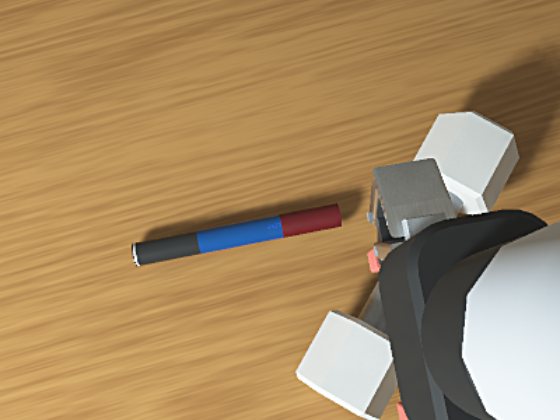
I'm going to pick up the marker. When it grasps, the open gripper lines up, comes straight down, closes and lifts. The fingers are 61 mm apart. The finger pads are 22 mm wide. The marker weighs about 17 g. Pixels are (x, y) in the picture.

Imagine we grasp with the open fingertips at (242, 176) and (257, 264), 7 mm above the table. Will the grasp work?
Yes
